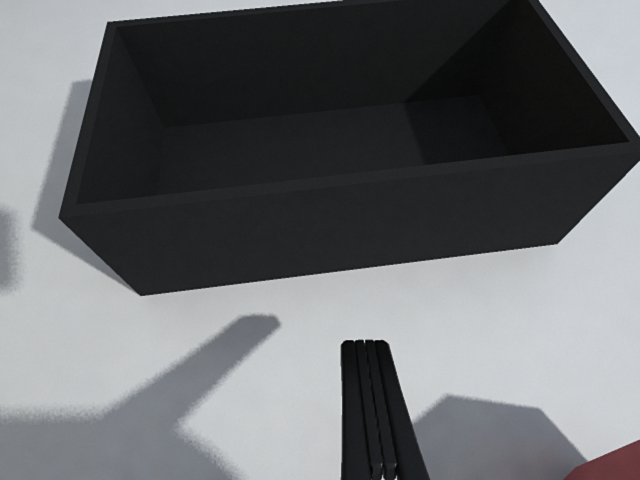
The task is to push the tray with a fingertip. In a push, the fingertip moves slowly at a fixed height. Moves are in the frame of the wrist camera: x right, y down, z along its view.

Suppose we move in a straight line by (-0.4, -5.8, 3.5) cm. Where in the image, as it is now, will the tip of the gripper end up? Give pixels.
(342, 155)

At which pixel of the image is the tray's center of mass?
(337, 148)

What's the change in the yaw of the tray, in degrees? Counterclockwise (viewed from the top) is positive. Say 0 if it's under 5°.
0
